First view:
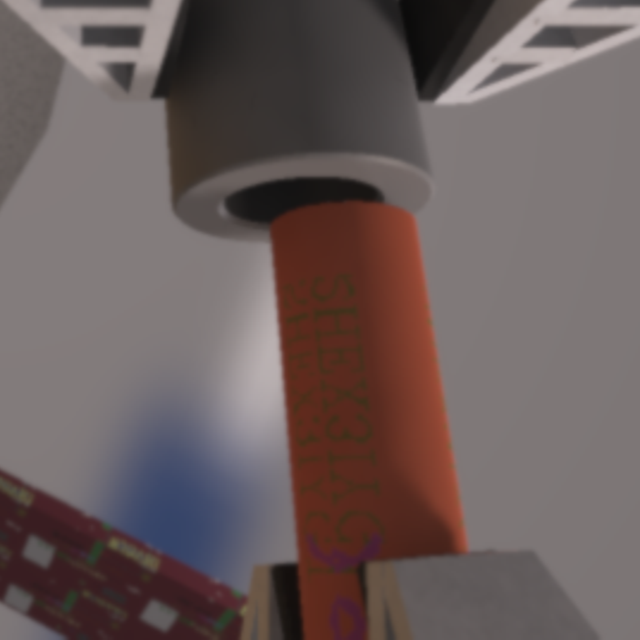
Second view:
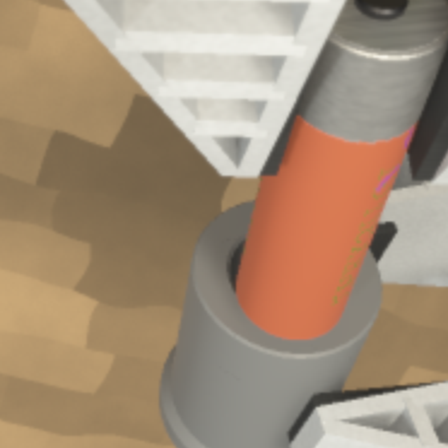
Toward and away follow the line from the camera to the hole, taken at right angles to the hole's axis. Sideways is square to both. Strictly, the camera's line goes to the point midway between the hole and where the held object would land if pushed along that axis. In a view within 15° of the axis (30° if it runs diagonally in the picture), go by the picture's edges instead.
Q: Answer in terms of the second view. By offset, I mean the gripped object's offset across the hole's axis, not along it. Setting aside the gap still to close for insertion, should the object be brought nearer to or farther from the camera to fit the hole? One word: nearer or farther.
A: farther
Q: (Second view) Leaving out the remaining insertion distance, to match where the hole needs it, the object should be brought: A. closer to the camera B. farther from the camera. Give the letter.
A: B
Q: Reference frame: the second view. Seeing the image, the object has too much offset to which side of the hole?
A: The right
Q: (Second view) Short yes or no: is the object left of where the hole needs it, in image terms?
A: No
